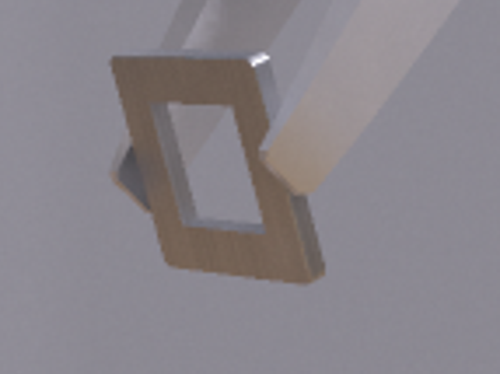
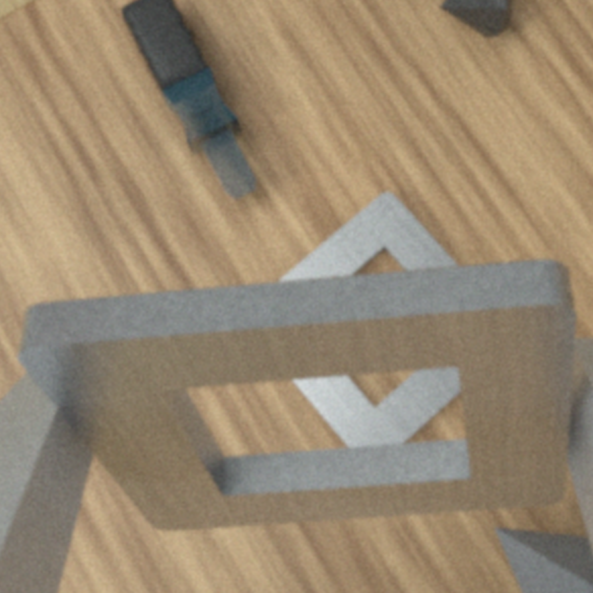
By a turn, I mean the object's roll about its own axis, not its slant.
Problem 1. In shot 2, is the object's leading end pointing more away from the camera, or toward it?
away
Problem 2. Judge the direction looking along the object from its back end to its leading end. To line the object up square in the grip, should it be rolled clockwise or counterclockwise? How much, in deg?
7.8° clockwise
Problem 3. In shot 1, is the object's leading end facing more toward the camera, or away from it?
toward
